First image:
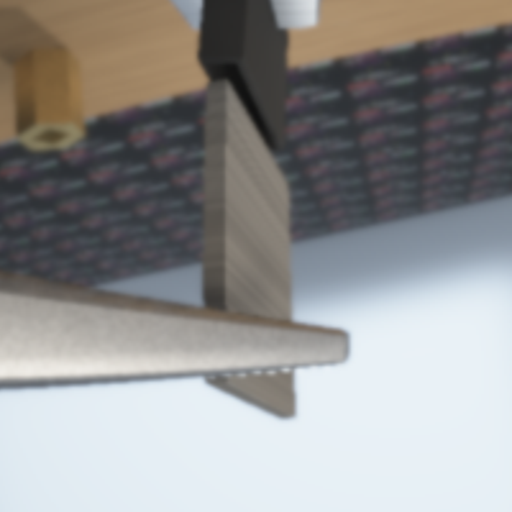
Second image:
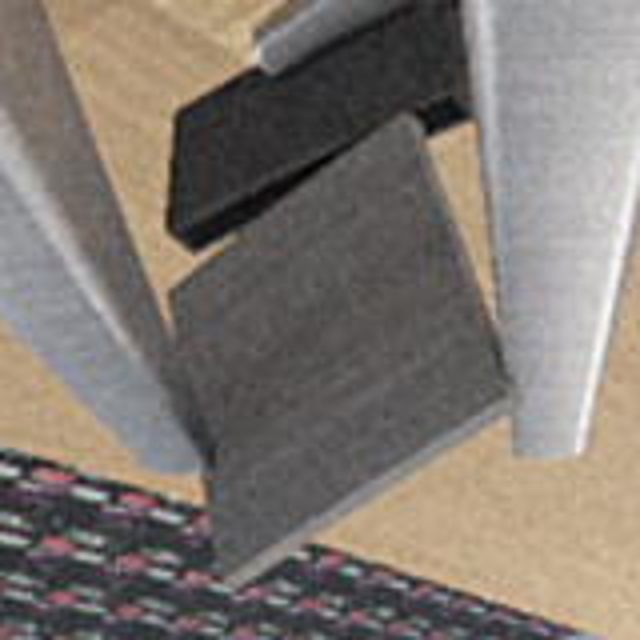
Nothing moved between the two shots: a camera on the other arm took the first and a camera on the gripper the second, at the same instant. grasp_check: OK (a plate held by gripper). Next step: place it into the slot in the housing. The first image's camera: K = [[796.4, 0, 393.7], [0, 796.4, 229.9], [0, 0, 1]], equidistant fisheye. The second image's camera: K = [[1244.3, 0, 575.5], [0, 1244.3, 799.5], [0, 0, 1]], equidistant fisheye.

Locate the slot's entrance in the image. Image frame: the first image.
(246, 112)
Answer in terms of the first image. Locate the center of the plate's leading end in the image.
(252, 138)
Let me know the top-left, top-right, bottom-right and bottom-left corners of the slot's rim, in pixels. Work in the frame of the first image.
(206, 63), (236, 62), (277, 149), (254, 149)
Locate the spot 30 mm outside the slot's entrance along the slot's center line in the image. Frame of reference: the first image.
(239, 306)
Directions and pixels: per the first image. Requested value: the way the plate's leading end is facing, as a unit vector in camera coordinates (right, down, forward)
[-0.08, -0.93, 0.35]
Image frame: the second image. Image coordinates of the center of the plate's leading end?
(286, 207)
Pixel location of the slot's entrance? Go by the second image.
(315, 174)
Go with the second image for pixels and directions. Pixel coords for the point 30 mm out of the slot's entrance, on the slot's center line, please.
(321, 374)
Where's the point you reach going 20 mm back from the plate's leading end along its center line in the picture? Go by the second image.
(318, 331)
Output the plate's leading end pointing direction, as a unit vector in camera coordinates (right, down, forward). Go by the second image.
[-0.30, -0.92, 0.27]
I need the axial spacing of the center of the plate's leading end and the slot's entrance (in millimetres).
2.9
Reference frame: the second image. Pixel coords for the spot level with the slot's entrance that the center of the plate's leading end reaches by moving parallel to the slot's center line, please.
(286, 190)
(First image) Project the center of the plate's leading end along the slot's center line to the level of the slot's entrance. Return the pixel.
(253, 121)
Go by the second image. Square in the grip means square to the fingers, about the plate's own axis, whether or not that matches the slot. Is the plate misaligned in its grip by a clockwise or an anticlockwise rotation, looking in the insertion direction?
Anticlockwise
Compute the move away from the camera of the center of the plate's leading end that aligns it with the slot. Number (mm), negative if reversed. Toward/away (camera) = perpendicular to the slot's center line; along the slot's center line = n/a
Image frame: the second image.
-2.5
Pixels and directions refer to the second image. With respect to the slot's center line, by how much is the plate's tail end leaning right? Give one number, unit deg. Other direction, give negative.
+10
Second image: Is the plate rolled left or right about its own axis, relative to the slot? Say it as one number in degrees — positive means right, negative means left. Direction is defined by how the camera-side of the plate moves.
-6
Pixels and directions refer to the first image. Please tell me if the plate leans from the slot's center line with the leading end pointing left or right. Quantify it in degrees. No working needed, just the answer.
2° left
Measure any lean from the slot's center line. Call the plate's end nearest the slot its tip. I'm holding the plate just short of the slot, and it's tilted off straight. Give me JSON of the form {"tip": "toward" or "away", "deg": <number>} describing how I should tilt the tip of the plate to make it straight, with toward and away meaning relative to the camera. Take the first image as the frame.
{"tip": "toward", "deg": 9}
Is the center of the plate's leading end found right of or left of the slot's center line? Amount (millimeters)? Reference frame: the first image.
1.1 mm right
